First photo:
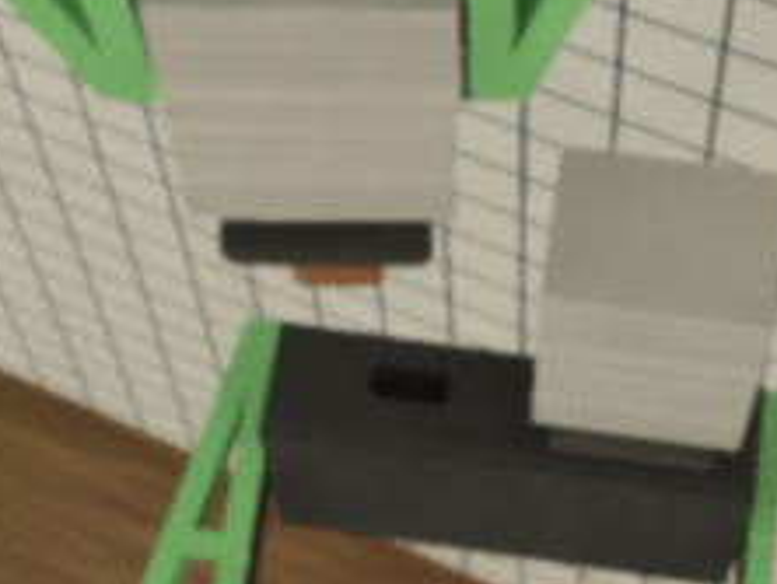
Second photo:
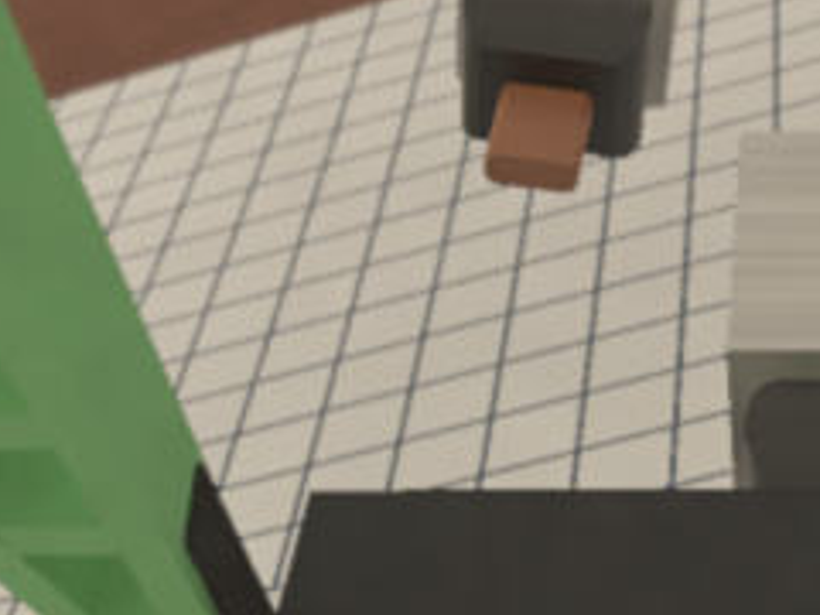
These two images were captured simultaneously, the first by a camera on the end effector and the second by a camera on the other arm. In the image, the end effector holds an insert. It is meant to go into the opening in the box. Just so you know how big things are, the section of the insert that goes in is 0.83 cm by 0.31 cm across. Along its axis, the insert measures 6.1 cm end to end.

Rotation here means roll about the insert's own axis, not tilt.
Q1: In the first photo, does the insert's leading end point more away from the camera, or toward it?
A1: Away
